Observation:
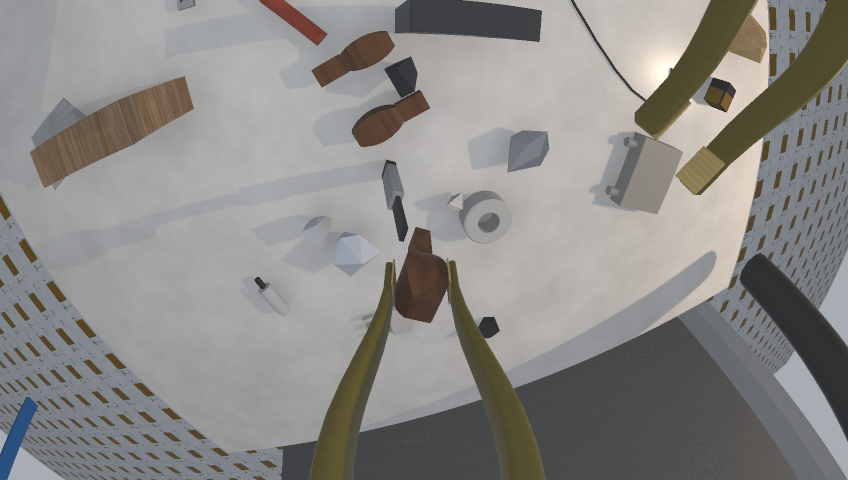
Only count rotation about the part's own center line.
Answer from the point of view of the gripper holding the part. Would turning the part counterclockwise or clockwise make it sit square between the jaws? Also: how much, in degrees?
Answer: counterclockwise, 19.3 degrees
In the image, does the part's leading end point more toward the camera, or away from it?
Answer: away
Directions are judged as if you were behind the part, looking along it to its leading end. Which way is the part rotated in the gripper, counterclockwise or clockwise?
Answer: clockwise
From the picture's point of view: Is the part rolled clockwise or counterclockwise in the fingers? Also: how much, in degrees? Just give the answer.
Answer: clockwise, 19.3 degrees
